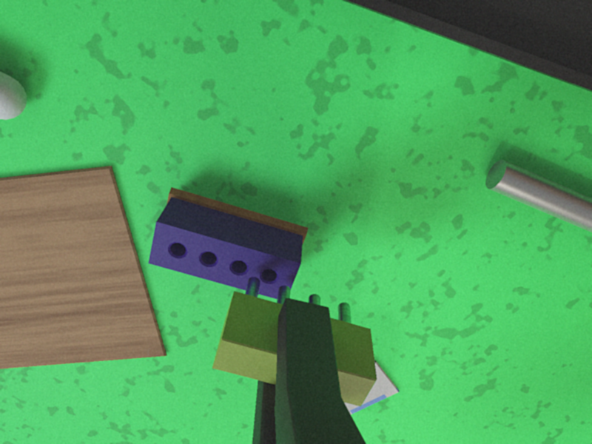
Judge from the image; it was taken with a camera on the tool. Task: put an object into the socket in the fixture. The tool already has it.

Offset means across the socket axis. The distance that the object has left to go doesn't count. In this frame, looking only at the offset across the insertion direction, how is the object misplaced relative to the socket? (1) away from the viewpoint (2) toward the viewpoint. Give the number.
1

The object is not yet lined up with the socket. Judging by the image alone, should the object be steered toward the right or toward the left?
Toward the left

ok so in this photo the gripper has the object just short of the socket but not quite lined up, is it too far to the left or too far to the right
too far to the right

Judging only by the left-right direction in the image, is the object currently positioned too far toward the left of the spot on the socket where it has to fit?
No
